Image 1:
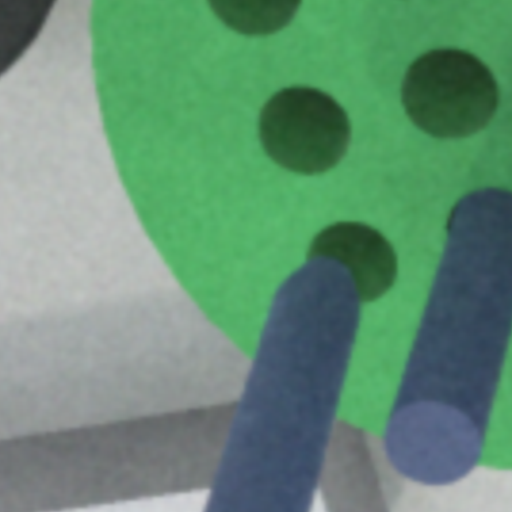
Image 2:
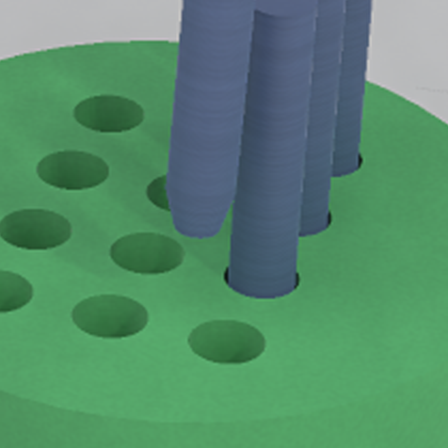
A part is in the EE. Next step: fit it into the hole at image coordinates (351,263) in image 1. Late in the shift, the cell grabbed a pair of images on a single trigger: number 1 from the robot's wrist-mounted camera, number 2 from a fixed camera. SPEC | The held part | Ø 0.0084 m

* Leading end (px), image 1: (324, 283)
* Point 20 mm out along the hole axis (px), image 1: (313, 361)
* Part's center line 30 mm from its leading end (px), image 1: (274, 451)
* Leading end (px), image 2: (197, 226)
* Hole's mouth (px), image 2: (227, 341)
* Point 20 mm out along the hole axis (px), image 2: (236, 204)
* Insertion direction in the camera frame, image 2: [-0.03, 0.82, 0.58]
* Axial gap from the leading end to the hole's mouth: 14.6 mm
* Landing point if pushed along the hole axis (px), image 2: (190, 325)
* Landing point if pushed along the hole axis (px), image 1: (351, 215)

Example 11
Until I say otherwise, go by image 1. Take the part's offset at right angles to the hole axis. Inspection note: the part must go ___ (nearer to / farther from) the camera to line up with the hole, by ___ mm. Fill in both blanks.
Farther from, 5.1 mm

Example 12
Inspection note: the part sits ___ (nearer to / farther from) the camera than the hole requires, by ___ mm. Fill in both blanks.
Nearer to, 5.1 mm

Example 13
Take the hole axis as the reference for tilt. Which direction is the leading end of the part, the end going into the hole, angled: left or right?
left

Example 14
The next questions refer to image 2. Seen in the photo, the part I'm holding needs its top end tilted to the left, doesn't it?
Yes

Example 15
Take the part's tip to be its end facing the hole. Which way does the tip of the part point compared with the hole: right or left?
Left
